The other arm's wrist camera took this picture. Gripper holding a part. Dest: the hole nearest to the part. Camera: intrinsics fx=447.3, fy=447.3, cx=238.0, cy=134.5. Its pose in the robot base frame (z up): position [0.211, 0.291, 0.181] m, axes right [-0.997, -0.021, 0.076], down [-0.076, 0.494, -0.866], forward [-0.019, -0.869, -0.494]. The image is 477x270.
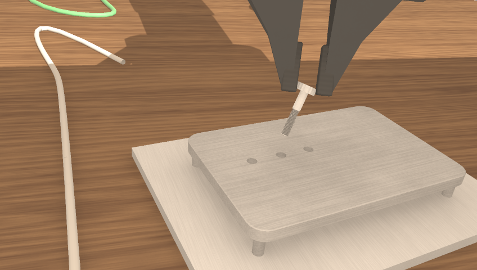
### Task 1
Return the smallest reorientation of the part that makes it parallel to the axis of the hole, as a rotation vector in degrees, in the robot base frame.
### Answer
[-20, 20, 0]
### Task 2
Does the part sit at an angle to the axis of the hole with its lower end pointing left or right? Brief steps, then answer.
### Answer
Lower end at [284, 135]
20 mm back along its center line: [302, 96]
If it were straight, that would be at [289, 96]
The difference has a component of 12.6 px right
At about 2.21 px/mm, that's 12.6 / 2.21 = 5.7 mm
Its tail end leans asin(5.7 / 20) = 17° that way, so its lower end points left
Final answer: left
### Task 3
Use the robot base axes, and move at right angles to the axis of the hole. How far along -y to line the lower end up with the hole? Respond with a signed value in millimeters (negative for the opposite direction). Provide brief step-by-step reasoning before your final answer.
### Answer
Move right ≈ -0.1 mm, along [-0.99, 0.14, 0.00]
Move farther from the camera ≈ -0.6 mm, along [-0.14, -0.99, 0.00]
y: -0.1 × 0.14 + -0.6 × -0.99 = 0.6 mm
Final answer: -0.6
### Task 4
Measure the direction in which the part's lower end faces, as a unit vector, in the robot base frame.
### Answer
[0.33, 0.33, -0.88]
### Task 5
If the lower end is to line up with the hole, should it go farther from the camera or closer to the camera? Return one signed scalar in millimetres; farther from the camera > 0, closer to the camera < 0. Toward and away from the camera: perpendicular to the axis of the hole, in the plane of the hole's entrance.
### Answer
-0.6
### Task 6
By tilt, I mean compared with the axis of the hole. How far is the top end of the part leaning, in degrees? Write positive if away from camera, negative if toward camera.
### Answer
+23°
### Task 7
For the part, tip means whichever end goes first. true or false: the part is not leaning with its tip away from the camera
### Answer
true
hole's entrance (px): [281, 154]
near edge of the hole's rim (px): [280, 157]
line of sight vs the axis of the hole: 58°
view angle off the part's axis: 84°
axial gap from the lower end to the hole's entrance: 10.7 mm
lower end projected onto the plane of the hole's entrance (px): [281, 154]
